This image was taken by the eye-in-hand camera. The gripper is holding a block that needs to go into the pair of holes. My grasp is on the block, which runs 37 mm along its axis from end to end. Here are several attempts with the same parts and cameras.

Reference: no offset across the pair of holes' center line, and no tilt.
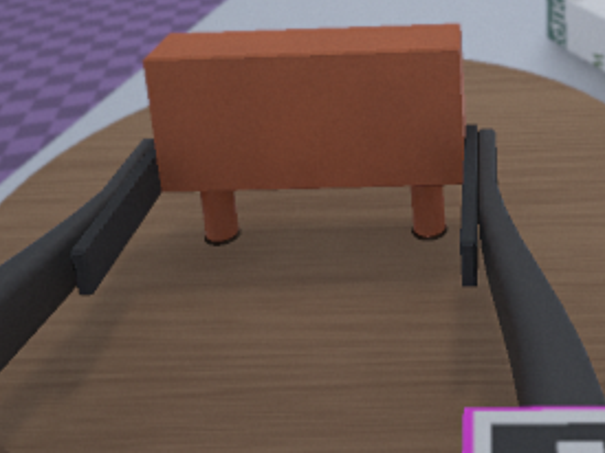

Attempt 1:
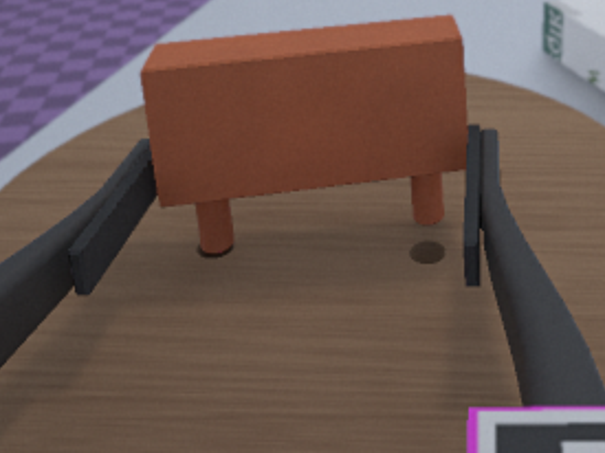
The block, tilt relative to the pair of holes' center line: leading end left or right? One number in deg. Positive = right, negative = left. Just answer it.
3.1
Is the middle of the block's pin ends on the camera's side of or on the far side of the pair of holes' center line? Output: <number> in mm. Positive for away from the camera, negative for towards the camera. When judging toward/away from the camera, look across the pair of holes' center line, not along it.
3
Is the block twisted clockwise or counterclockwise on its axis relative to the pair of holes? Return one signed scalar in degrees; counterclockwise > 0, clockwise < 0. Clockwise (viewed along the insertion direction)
10.3
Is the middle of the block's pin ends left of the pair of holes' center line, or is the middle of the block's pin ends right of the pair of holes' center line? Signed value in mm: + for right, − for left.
1
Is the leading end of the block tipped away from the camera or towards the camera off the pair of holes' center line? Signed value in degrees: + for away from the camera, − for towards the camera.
-0.7
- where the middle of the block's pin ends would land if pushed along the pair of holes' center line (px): (325, 237)

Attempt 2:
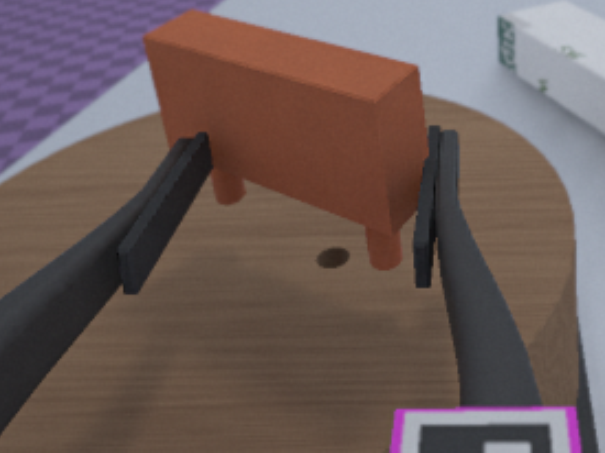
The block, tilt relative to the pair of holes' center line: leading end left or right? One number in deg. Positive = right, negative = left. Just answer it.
4.0
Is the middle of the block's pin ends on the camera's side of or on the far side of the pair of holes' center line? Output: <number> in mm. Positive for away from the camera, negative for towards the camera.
-11
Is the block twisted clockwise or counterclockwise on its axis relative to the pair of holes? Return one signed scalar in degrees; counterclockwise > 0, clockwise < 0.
-30.3
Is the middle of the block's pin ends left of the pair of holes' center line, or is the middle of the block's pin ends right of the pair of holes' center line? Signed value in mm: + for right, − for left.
13
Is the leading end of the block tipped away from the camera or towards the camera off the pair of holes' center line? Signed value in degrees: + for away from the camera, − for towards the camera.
6.1
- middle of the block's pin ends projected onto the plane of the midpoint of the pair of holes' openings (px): (309, 279)

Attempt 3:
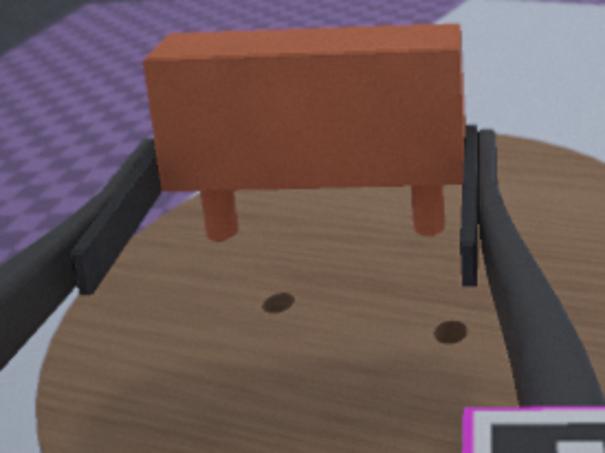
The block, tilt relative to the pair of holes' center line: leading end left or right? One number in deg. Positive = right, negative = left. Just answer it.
-1.7
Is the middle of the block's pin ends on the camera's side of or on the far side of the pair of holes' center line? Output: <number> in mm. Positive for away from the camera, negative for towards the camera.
-8
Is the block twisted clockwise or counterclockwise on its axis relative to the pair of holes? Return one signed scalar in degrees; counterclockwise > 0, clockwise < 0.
17.5
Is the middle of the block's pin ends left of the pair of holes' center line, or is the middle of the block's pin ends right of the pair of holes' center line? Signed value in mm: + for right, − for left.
-4
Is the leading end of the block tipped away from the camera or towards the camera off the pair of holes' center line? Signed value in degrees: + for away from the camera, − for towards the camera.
2.7
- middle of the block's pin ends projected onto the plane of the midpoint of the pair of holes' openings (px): (341, 349)

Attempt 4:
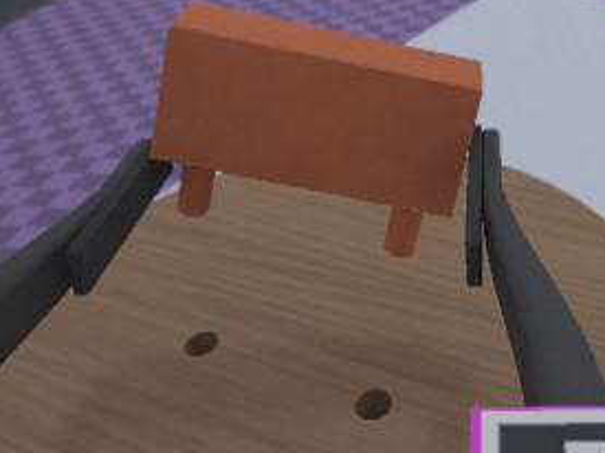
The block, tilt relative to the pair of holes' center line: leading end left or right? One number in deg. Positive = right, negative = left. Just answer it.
-14.6
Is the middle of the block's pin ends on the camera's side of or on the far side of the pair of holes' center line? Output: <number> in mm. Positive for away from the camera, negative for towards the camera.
6
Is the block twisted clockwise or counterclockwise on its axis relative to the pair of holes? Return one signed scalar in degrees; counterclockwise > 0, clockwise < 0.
24.7
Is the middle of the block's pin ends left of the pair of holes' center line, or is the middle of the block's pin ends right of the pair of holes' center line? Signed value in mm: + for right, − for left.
5
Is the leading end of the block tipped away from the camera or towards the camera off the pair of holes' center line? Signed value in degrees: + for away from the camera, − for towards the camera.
4.7
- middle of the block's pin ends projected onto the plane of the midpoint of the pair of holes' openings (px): (308, 343)

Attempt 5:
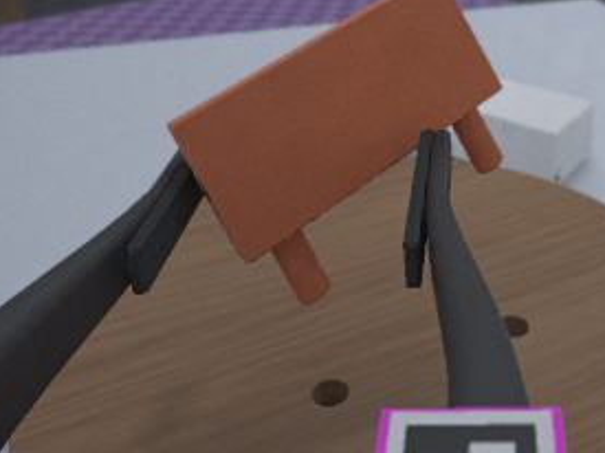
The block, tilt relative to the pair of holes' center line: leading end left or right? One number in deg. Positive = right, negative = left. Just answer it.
29.6
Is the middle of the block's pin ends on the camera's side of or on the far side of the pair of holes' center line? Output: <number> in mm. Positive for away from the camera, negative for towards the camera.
-2
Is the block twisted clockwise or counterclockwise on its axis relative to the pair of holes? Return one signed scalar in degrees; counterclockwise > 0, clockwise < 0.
0.0
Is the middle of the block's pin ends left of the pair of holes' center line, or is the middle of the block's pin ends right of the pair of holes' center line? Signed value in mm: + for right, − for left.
-4
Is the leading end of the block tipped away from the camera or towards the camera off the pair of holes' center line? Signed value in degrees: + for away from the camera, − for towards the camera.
-10.8
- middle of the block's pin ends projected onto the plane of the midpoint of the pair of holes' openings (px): (407, 366)

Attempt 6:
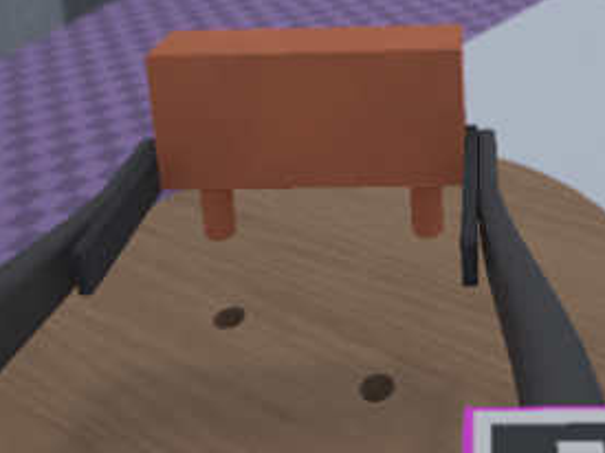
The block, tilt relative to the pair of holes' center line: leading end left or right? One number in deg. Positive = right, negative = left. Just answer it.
-1.0
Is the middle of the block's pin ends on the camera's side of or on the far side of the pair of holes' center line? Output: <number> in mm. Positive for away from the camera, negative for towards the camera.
-5
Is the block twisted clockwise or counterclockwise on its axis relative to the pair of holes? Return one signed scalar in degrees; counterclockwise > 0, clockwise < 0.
29.7
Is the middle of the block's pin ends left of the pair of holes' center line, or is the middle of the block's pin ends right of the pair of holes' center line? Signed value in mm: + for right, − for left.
7
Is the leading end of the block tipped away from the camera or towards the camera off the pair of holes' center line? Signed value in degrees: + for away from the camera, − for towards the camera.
-0.8
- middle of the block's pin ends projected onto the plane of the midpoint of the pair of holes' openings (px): (337, 363)

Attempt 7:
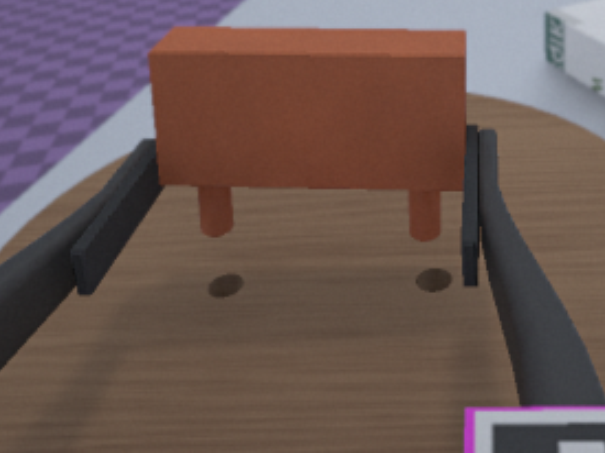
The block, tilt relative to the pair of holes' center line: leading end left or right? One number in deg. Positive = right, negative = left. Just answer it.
-2.8
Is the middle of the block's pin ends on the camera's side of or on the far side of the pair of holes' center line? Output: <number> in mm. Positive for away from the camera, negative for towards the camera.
3
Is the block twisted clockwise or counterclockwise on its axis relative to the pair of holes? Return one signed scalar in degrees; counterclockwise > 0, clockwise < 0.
-0.5
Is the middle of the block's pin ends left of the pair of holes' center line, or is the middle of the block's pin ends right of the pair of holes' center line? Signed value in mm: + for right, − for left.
-1
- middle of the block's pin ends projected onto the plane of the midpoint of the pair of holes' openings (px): (325, 272)
